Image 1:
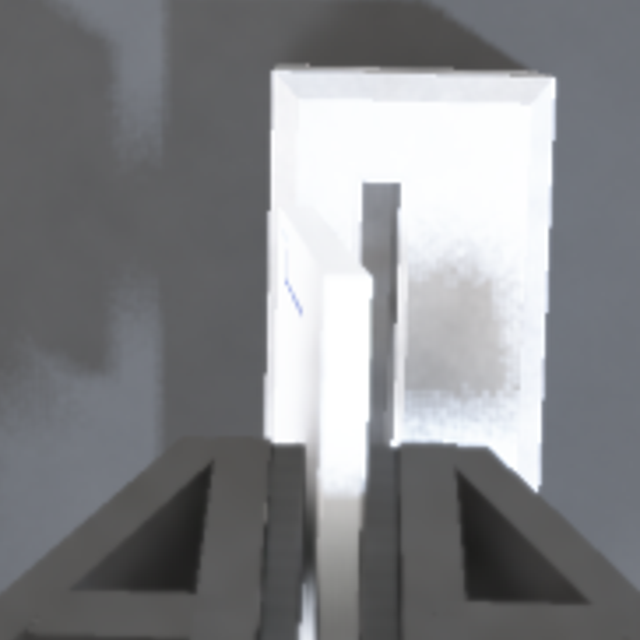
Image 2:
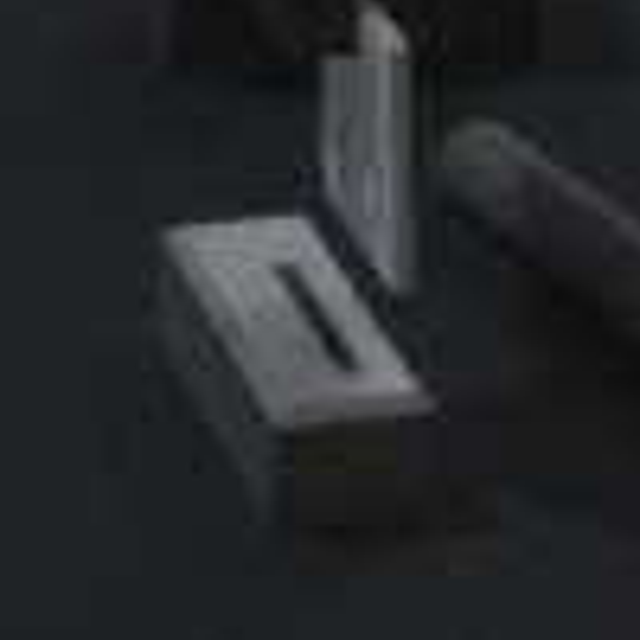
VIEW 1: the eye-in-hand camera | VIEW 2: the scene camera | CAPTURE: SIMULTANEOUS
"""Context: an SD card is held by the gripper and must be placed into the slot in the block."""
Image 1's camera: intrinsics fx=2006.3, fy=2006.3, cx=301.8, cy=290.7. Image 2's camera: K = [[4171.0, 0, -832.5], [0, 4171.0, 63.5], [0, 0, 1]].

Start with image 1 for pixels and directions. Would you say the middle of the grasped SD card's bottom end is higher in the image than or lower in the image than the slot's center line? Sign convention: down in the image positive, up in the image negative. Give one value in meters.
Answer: +0.0004
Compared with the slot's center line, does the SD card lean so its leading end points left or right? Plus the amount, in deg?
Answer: left, 5°
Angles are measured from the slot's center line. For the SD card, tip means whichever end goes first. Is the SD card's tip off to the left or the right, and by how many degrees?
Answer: The left, 5°
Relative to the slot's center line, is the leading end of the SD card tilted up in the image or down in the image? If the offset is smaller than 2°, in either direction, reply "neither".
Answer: neither
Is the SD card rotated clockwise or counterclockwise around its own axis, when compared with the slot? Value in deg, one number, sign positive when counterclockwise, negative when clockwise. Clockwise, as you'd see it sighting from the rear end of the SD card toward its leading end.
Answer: 0
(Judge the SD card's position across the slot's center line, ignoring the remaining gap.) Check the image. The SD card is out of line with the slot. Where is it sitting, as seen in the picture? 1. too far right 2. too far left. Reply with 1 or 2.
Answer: 2
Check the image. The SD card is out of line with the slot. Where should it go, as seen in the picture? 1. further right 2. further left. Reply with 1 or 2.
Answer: 1
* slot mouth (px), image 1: (376, 368)
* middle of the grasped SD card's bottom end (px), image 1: (291, 400)
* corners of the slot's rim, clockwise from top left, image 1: (362, 182), (401, 183), (390, 549), (352, 548)
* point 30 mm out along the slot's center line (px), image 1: (395, 471)
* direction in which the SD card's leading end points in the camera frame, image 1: [-0.07, -0.14, 0.99]
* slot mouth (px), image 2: (318, 316)
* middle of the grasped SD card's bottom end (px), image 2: (368, 243)
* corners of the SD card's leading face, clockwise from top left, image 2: (325, 195), (342, 192), (412, 293), (394, 296)
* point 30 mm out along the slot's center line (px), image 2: (333, 91)
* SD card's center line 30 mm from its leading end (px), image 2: (363, 16)
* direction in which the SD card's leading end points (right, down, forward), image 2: [0.15, 0.88, 0.46]
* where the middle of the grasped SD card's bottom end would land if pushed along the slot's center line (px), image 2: (363, 309)
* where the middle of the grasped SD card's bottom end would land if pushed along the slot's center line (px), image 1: (293, 374)
